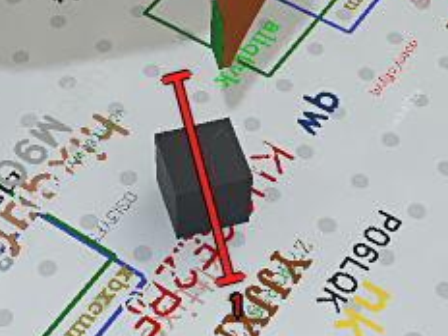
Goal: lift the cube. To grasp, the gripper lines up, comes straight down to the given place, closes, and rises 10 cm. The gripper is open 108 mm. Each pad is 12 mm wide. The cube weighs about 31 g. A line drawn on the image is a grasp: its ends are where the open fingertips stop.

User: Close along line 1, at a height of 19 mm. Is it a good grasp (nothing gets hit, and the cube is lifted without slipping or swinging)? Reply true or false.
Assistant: true
